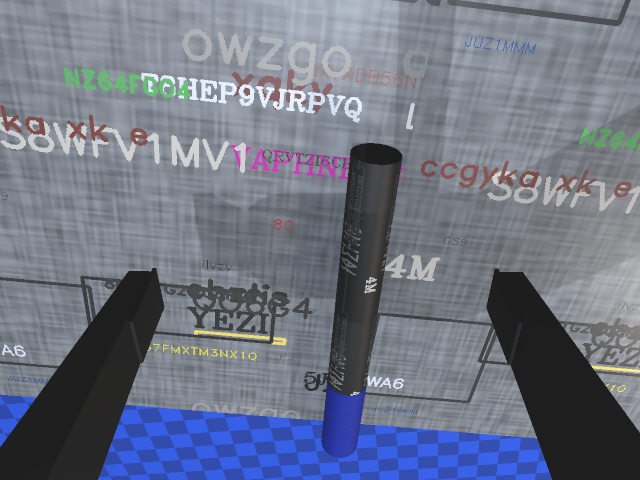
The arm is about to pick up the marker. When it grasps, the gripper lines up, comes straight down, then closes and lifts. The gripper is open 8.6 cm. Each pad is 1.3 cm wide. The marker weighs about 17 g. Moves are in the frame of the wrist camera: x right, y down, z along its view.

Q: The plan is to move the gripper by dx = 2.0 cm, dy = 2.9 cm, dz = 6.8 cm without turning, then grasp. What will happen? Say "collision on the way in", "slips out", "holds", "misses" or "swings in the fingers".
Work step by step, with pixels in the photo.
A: Open fingertips: (262, 345) and (484, 346)
Their height above the table: 0.8 cm
Way in: clear.
The fingers overlap it by 0.8 cm from their tips.
Width at the pads: 1.6 cm
Once gripped, the pads press on it head-on.
Weight: about 17 g
Center of mass: (354, 325), 1.1 cm horizontally from the middle of where it's gripped
The pads can hold that.
Answer: holds
